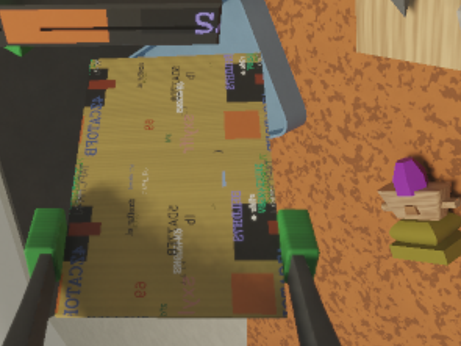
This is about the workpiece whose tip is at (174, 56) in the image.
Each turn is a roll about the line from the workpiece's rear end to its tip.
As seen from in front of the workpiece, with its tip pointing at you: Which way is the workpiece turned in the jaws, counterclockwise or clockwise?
Clockwise
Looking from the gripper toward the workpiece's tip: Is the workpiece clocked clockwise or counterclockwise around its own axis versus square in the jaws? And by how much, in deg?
Counterclockwise, 4 degrees
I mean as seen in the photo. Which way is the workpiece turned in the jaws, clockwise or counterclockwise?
Counterclockwise
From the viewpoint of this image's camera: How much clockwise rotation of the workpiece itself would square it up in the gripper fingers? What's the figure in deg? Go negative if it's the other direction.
+4
